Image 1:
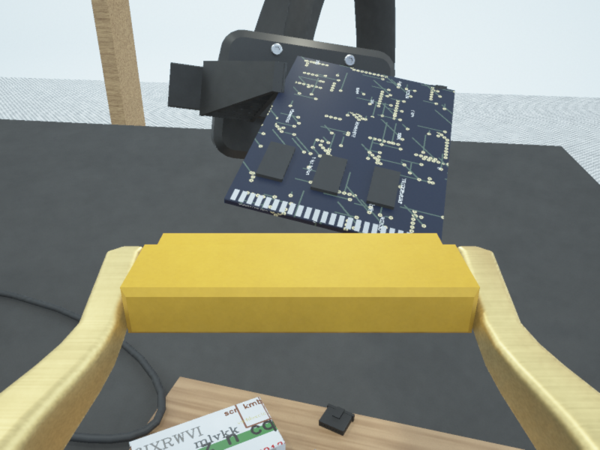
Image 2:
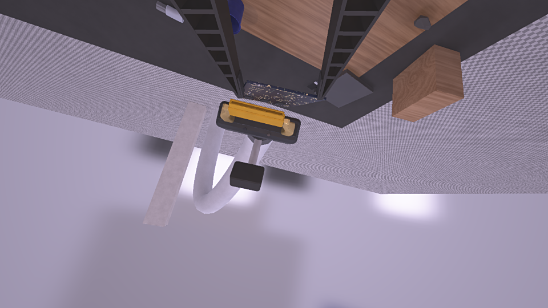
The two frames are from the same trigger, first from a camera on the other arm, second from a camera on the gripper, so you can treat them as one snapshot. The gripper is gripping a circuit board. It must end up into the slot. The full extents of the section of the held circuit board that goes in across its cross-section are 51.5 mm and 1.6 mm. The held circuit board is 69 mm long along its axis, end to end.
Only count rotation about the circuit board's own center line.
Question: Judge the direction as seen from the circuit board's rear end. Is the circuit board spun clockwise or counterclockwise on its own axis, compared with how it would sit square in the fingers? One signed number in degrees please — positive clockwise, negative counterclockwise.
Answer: 7
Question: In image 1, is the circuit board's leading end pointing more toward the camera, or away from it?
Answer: Toward
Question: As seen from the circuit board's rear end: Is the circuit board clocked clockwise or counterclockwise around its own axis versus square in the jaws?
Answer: Clockwise
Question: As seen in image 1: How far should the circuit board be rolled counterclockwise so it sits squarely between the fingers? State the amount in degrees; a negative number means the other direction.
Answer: -7
